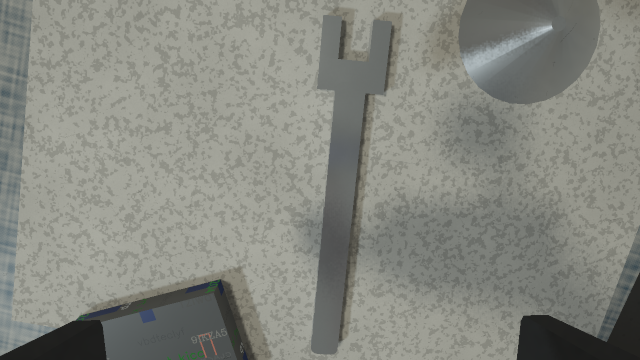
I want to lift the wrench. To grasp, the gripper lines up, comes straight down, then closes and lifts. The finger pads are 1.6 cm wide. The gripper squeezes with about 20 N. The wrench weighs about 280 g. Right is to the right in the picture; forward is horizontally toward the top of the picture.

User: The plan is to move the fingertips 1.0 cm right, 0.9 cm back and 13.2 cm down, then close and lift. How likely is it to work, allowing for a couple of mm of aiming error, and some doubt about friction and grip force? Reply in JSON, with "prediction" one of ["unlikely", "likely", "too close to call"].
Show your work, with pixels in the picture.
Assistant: Open fingertips: [239, 220] and [421, 219]
Their height above the table: 1.5 cm
Way in: clear.
Between the pads: nothing. They close 0.5 cm short of it.
Answer: {"prediction": "unlikely"}

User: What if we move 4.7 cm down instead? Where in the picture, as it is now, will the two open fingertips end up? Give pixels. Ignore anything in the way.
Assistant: [169, 269] and [455, 267]

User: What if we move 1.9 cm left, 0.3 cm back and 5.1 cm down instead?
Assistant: [123, 272] and [401, 270]

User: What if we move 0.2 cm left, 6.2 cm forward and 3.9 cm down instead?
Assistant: [139, 93] and [470, 93]
